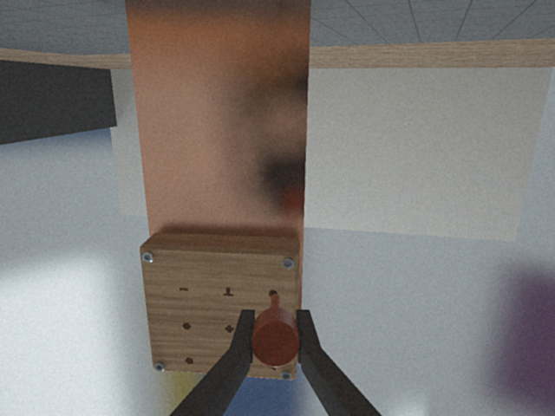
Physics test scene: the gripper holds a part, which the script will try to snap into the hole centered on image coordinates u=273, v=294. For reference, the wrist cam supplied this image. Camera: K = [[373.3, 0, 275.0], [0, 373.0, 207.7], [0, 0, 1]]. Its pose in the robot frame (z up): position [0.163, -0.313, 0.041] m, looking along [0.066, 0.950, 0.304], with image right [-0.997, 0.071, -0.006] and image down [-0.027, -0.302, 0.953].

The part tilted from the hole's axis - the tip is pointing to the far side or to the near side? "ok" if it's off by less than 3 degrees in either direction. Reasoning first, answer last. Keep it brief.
Tip at (275, 298)
50 mm back along its center line: (275, 343)
If it were straight, that would be at (262, 378)
The difference has a component of 32.7 px to the near side
At about 2.49 px/mm, that's 32.7 / 2.49 = 13.1 mm
Its back end leans asin(13.1 / 50) = 15° that way, so its tip points to the far side
Final answer: Far side
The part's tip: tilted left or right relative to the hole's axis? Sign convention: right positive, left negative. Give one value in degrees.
-3
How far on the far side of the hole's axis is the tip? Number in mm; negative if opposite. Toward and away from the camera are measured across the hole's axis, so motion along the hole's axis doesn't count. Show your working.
Tip at (275, 298), hole at (273, 294)
Gap along the axis ≈ 16.8 mm
Pushed straight in, it lands at (278, 280)
Its miss has a component of 14.0 px to the near side
Scale that way ≈ 1.74 px/mm
Offset = 14.0 / 1.74 = 8.0 mm
Final answer: -8.0
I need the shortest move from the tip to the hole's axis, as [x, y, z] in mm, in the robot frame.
[2.7, 0.0, 7.7]
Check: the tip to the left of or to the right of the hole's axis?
Right
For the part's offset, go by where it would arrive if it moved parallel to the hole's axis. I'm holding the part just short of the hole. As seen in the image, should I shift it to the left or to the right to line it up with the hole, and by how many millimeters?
To the left, 1.5 mm
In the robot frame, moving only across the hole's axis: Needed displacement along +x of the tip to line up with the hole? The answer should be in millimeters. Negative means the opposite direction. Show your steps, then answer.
Move right ≈ -1.5 mm, along [-0.99, -0.02, 0.15]
Move to the far side ≈ 8.0 mm, along [0.15, 0.00, 0.99]
x: -1.5 × -0.99 + 8.0 × 0.15 = 2.7 mm
Final answer: 2.7
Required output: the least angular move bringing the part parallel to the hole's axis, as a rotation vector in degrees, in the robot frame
[-15, 0, 5]
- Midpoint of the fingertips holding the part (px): (275, 320)
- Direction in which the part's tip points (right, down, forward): [0.00, -0.05, 1.00]
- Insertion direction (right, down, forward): [0.09, -0.30, 0.95]
